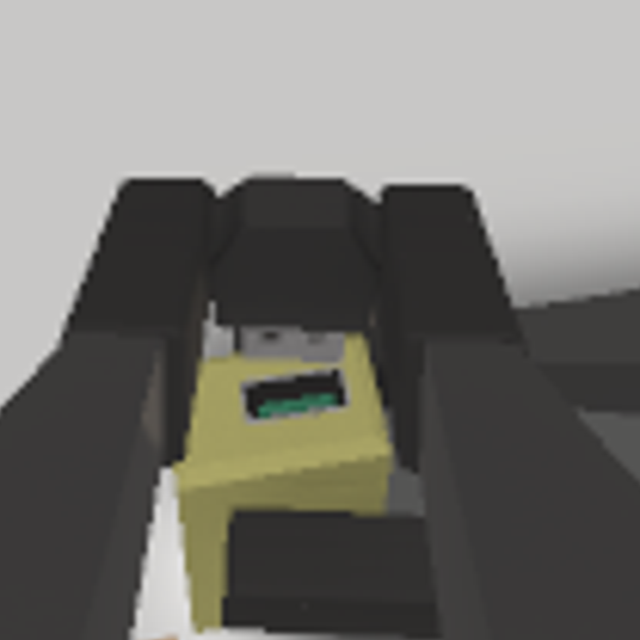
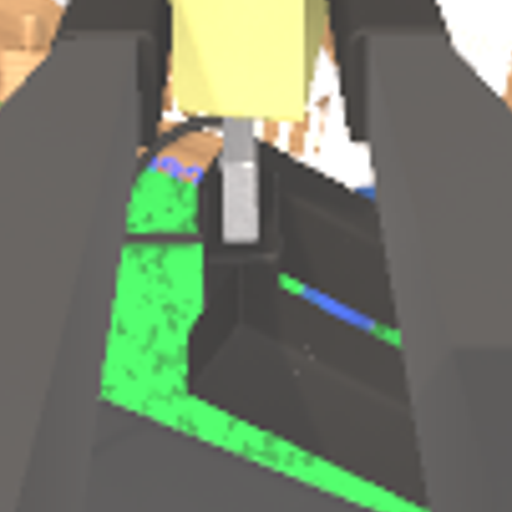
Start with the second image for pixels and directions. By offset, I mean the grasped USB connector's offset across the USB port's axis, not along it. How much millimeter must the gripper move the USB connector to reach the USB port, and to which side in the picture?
1.8 mm to the right
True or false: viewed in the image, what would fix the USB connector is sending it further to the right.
True
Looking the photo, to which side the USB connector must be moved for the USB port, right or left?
Right
